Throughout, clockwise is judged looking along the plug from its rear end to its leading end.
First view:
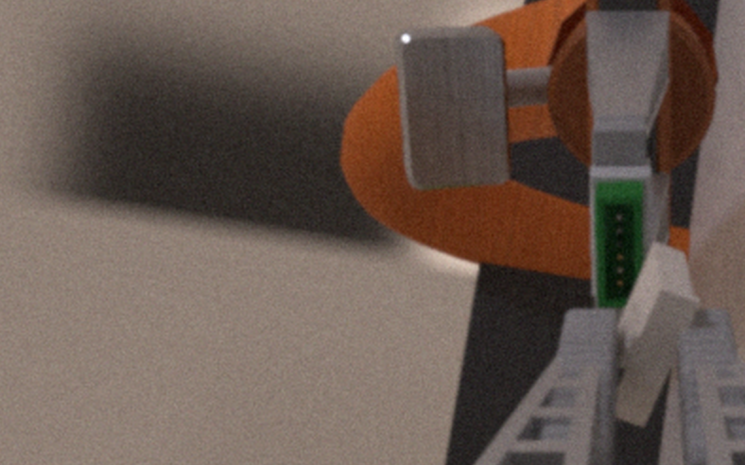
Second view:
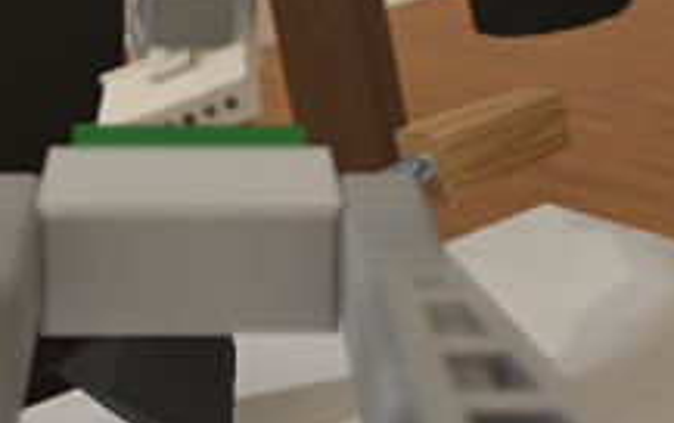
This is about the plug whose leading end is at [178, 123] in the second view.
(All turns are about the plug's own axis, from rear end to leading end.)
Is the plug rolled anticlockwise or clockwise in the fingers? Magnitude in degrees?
22° clockwise
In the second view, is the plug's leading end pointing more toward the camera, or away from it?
Toward
